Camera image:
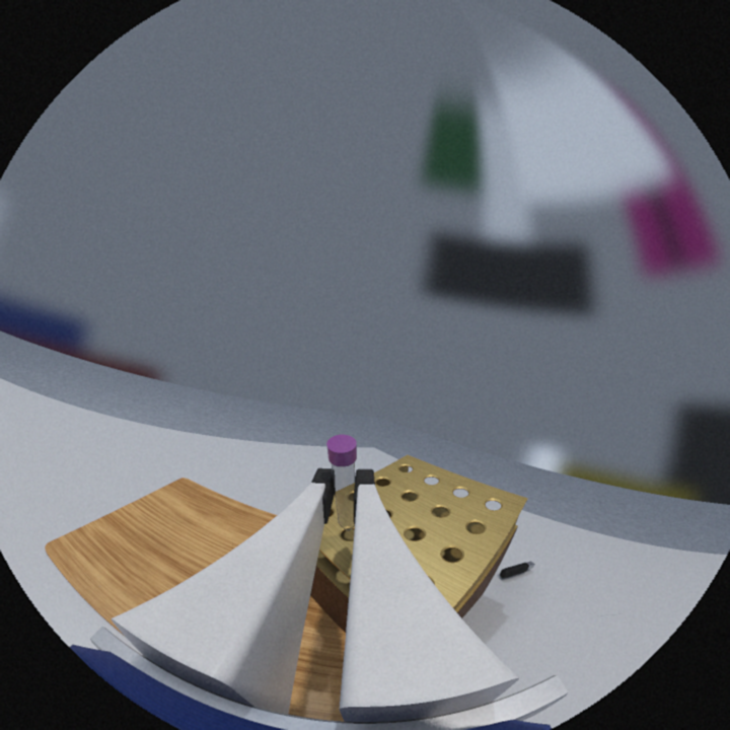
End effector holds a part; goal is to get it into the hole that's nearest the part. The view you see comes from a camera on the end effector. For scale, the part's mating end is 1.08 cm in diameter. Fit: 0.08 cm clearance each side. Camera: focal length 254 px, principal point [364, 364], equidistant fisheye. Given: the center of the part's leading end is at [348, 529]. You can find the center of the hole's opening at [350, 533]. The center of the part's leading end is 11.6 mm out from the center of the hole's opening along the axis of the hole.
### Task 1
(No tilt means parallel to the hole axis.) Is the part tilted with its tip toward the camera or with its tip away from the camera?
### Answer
It's tilted 12° with its tip away from the camera.

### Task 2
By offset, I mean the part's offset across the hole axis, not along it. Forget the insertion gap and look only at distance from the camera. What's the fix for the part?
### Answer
Move it away from the camera.

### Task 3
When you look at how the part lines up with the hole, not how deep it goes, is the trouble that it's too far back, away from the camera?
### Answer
No

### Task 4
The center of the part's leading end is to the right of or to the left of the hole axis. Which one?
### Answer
left

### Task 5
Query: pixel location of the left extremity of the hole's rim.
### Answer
[340, 534]

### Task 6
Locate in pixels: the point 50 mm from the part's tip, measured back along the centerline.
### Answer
[343, 474]

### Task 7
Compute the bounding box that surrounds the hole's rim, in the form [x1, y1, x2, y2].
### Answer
[340, 527, 359, 540]

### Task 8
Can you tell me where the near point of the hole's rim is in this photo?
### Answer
[350, 540]

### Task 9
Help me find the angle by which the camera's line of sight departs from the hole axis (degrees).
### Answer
43°

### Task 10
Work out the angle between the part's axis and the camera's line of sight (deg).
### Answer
32°

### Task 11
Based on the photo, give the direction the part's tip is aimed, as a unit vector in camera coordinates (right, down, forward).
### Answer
[0.00, 0.94, 0.35]

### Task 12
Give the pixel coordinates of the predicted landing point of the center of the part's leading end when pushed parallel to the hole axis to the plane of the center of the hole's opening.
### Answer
[349, 541]
